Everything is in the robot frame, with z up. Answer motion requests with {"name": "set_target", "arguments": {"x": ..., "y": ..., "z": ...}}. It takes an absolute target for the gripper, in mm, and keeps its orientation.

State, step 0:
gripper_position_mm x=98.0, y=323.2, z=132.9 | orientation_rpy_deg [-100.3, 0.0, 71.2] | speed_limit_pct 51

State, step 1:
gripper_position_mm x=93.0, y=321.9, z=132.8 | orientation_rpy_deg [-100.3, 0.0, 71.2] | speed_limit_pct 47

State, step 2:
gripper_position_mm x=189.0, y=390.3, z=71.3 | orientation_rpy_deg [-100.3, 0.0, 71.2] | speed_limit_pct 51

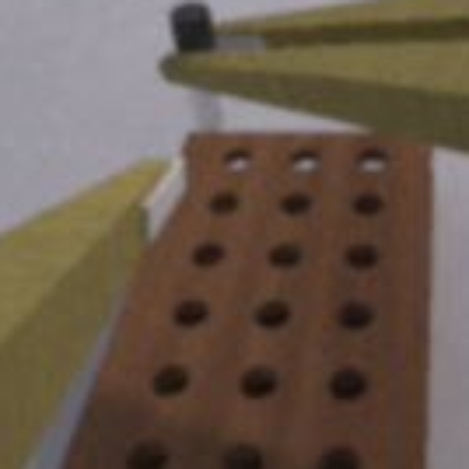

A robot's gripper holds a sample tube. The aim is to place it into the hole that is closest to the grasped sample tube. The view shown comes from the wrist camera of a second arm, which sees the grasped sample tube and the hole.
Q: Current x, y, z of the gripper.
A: x=189.0, y=390.3, z=71.3
